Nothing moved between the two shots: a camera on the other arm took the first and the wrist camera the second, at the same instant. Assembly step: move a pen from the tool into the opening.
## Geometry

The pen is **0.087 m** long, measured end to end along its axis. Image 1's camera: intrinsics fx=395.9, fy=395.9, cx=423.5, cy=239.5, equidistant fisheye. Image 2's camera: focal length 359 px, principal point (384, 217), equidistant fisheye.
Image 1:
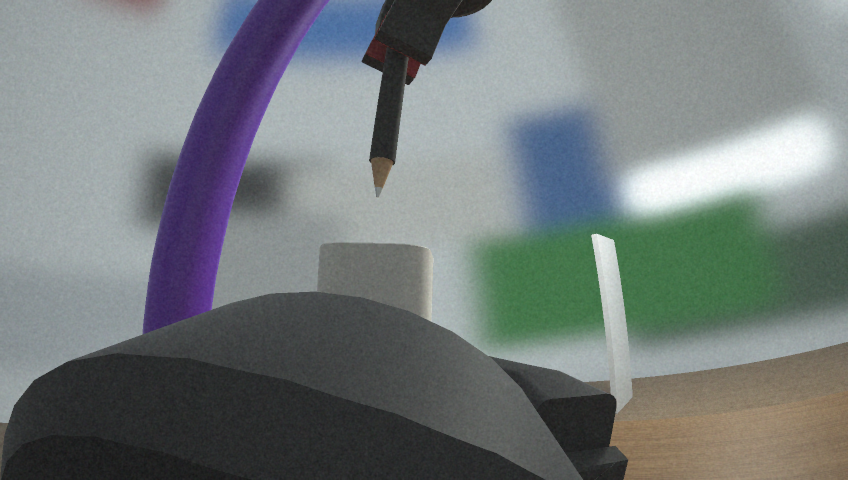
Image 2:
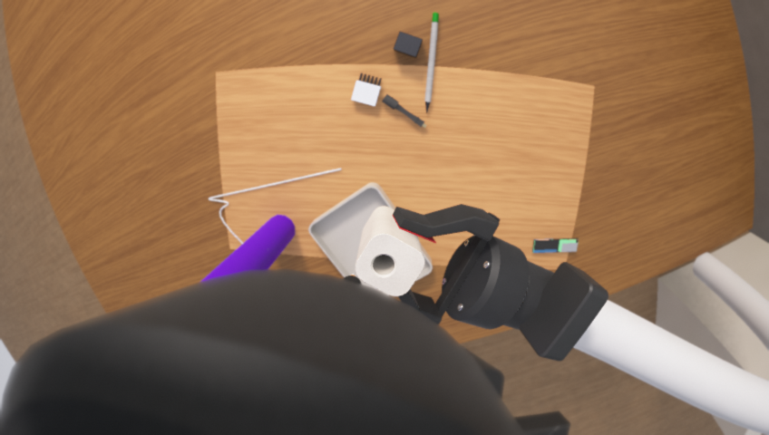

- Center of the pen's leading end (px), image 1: (377, 197)
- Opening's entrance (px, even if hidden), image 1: (376, 253)
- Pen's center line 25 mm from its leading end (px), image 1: (385, 132)
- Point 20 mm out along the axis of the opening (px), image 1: (380, 189)
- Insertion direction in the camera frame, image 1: [-0.03, 0.98, -0.18]
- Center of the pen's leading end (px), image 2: (353, 274)
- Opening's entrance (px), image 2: (383, 265)
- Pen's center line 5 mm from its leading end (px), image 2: (352, 278)
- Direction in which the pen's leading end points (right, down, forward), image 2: [-0.02, -0.20, 0.98]
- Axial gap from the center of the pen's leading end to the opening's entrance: 22 mm
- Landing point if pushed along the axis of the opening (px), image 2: (356, 258)
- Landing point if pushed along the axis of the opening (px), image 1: (373, 260)
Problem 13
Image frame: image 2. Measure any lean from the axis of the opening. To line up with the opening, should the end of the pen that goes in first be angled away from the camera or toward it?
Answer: toward
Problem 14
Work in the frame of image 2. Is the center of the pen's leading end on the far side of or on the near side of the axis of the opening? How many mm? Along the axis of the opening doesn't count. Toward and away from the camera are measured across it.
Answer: Near side, 3 mm
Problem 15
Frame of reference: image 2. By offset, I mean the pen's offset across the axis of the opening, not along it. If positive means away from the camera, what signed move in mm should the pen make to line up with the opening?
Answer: +3 mm
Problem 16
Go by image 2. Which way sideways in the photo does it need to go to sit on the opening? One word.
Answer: right
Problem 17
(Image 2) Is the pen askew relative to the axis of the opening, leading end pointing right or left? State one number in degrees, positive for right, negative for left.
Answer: -1
